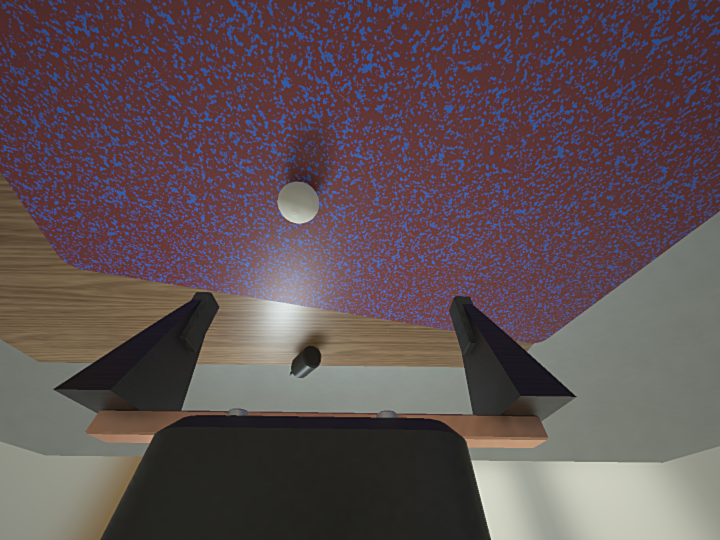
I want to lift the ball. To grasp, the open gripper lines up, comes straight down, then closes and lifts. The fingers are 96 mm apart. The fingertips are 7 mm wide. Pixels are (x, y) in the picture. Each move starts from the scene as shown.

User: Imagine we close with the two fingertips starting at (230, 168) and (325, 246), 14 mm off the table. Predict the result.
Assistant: It slips out as the fingers close.

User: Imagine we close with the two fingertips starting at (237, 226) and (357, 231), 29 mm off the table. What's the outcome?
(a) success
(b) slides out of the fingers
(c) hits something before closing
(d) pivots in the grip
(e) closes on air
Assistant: e

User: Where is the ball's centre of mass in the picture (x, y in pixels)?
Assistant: (298, 202)

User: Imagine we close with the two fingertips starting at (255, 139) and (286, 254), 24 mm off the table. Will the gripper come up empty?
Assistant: Yes.

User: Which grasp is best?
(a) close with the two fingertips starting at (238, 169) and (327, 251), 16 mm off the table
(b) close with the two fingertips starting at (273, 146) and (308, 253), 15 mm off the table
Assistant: (b)
